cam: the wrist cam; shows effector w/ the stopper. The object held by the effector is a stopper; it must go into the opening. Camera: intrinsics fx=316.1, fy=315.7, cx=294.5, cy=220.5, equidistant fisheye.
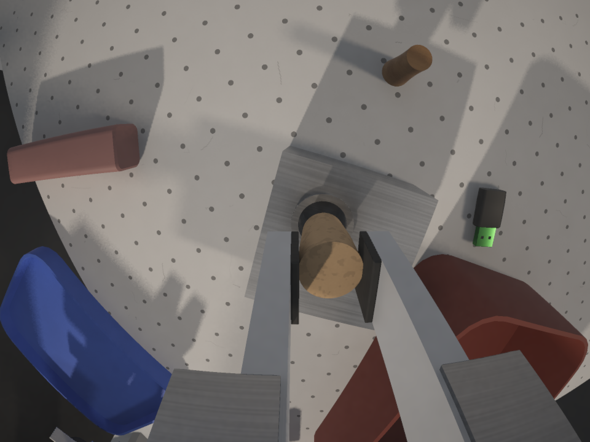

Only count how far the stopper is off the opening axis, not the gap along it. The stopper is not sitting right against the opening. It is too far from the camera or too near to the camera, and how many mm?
Too far from the camera, by 2.1 mm.

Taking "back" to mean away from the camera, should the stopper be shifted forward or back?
forward

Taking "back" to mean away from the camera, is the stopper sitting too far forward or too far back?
too far back

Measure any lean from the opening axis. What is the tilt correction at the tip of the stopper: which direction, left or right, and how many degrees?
Right, 3°

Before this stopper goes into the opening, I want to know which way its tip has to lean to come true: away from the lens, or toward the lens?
Away from the lens

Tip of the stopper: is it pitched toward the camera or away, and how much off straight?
Toward, 5°
